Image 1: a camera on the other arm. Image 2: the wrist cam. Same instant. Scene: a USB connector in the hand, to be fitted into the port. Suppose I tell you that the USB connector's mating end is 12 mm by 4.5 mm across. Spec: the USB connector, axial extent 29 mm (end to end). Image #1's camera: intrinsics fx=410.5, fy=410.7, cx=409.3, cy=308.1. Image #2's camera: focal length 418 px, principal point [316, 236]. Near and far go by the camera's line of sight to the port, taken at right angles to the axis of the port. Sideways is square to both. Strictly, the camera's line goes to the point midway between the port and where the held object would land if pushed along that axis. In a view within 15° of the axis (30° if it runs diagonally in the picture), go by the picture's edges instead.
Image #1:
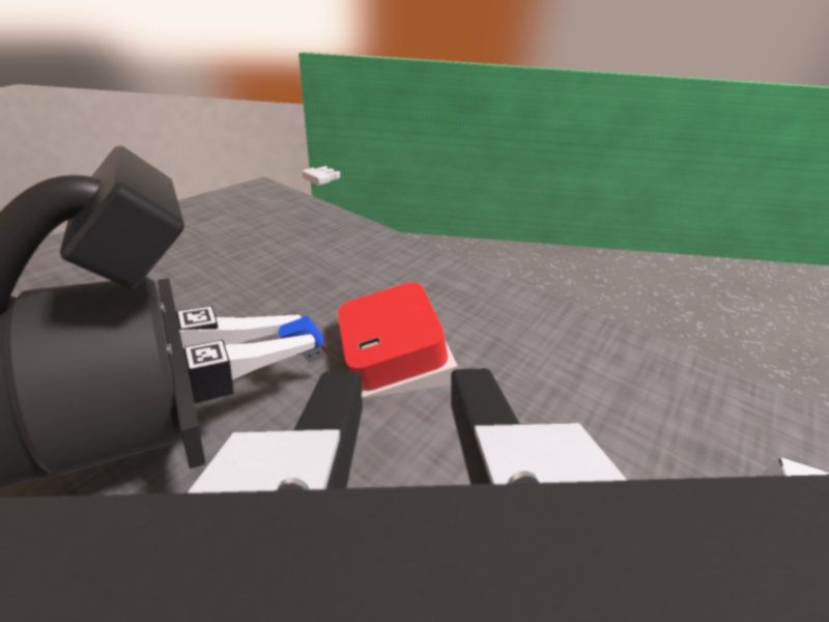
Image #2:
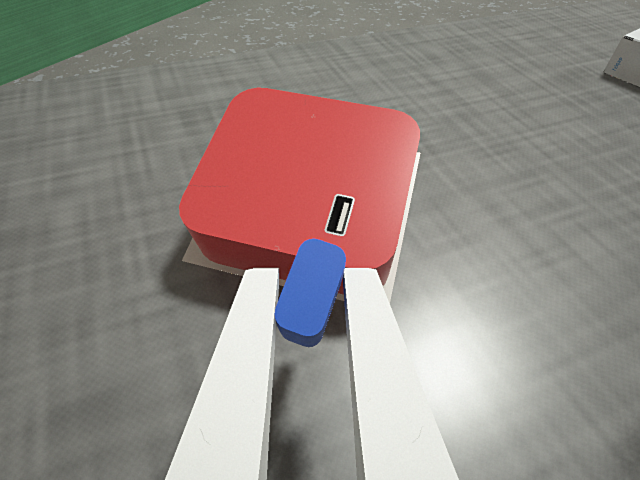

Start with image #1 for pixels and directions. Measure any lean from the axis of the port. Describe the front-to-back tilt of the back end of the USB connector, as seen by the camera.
Leaning toward the camera

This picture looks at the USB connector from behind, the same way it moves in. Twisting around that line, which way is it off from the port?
Clockwise.

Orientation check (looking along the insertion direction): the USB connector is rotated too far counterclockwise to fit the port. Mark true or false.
False

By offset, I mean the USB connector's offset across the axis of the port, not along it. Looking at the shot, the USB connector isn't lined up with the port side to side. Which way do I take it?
Right

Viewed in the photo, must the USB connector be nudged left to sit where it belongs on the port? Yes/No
No

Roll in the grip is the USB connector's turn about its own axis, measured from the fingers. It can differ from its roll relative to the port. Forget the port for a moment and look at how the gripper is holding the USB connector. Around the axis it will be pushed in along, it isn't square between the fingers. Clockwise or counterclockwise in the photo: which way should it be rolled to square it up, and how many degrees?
counterclockwise, 20 degrees

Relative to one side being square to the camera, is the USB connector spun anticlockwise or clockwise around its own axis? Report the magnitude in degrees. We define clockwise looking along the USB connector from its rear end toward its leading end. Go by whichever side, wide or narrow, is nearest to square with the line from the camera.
26° clockwise

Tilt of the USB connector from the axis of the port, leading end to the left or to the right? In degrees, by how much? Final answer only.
8° right

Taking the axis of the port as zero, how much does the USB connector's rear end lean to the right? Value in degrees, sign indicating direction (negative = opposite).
-8
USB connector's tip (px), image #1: [318, 357]
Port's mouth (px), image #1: [369, 343]
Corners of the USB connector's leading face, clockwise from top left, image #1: [308, 357], [327, 350], [327, 356], [308, 363]
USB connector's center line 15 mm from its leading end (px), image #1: [306, 341]
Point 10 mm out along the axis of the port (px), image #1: [364, 331]
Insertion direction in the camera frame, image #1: [0.19, 0.75, 0.63]
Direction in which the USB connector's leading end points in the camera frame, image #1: [0.29, 0.65, 0.70]
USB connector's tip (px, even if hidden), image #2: [311, 312]
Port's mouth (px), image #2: [339, 214]
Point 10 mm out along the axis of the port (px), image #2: [340, 194]
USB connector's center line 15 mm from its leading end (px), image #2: [311, 300]
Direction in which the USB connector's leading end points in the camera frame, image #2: [-0.01, 0.34, 0.94]
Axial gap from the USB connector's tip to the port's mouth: 2 mm
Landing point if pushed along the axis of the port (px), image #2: [311, 315]
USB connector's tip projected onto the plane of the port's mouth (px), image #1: [319, 359]

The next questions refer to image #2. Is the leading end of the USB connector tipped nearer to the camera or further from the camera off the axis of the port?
Further
